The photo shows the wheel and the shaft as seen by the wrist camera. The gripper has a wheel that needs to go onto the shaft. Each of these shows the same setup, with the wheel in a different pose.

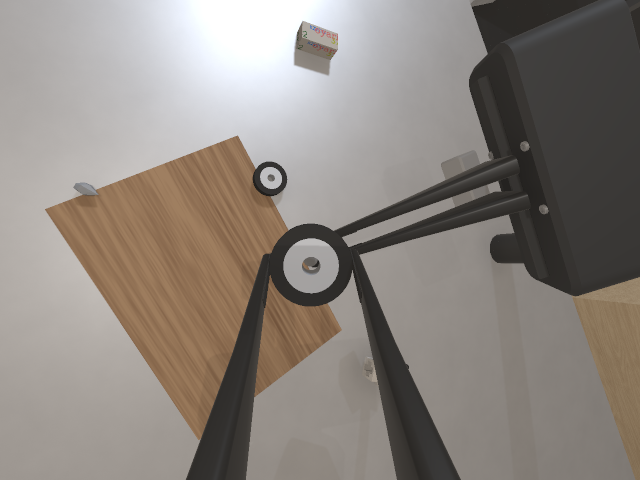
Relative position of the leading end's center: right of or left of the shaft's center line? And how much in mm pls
0.0 mm
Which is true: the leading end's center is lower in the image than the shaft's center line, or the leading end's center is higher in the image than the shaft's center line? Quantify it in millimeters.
Higher, 0.2 mm
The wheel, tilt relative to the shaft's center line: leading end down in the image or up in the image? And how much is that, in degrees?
0°
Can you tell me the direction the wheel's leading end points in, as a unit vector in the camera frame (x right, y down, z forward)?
[-0.05, -0.10, 0.99]

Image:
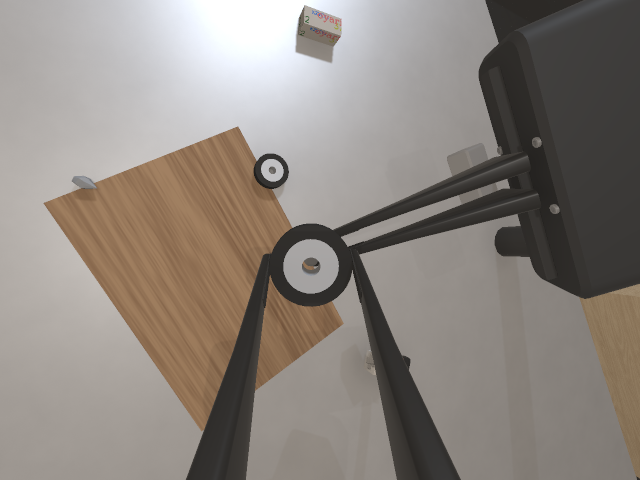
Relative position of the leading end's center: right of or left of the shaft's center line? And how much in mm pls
Left, 0.1 mm
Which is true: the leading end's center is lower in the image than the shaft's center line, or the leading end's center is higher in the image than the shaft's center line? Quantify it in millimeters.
Lower, 0.4 mm
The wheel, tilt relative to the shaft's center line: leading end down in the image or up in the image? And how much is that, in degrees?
0°
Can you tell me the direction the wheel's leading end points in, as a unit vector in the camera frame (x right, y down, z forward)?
[-0.04, -0.13, 0.99]

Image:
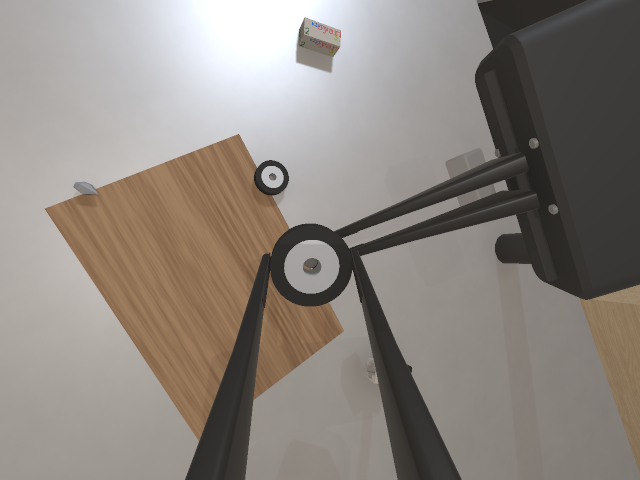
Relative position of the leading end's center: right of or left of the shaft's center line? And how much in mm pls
Left, 0.4 mm
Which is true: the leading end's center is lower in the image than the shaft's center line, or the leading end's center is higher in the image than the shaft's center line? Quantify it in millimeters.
Higher, 0.3 mm
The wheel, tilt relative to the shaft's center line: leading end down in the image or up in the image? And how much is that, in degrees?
Up, 3°
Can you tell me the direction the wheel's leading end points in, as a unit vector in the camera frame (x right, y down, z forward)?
[-0.13, -0.15, 0.98]

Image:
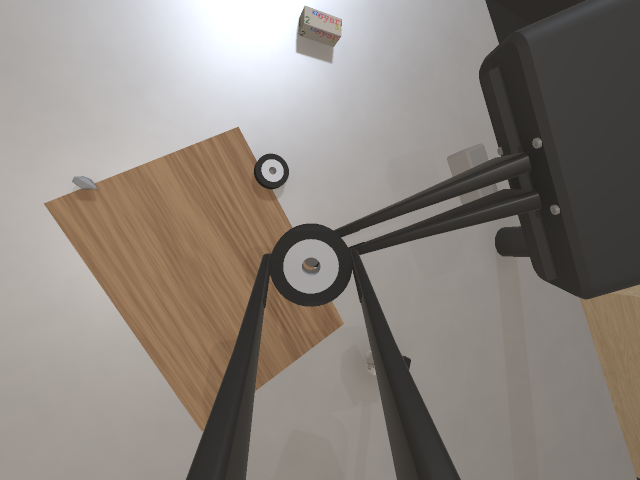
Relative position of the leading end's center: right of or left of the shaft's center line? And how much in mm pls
Left, 0.3 mm
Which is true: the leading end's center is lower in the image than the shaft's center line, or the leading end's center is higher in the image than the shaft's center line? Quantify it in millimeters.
Lower, 0.1 mm
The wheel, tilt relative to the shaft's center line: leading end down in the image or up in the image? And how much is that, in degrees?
0°
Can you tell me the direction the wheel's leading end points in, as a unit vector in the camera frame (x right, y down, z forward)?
[-0.04, -0.13, 0.99]
